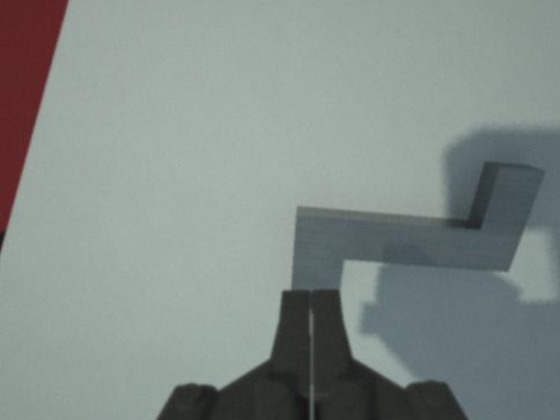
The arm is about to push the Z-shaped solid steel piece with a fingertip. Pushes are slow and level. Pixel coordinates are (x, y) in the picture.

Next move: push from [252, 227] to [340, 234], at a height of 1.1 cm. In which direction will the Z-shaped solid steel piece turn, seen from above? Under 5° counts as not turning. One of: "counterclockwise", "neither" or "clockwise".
neither
